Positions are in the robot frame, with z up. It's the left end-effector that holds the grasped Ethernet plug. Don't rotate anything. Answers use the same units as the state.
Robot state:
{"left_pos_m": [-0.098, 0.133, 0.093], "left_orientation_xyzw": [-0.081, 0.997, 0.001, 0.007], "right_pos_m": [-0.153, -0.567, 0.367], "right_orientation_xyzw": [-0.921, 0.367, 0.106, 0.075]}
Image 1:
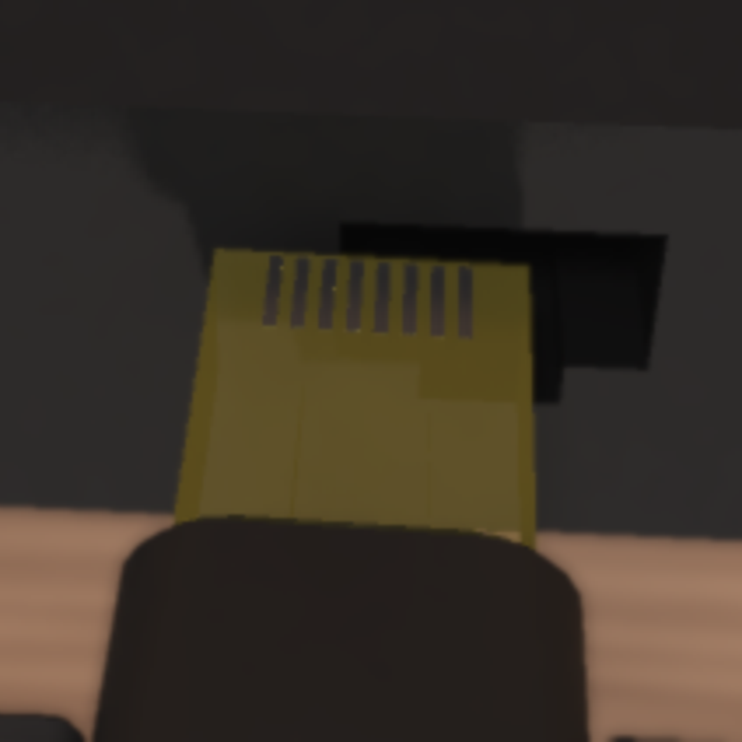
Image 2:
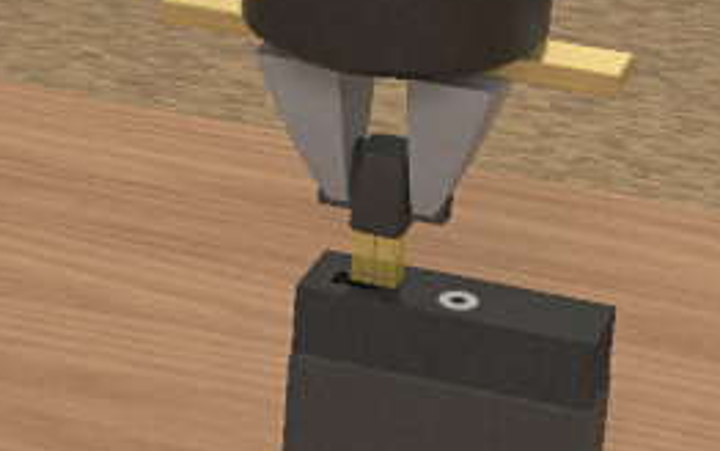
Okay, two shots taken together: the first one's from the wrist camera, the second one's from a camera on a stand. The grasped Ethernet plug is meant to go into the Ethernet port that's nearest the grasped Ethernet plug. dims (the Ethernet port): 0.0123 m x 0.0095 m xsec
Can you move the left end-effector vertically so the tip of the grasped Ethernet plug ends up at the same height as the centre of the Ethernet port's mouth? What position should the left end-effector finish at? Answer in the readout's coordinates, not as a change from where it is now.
[-0.098, 0.133, 0.091]
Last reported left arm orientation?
[-0.081, 0.997, 0.001, 0.007]
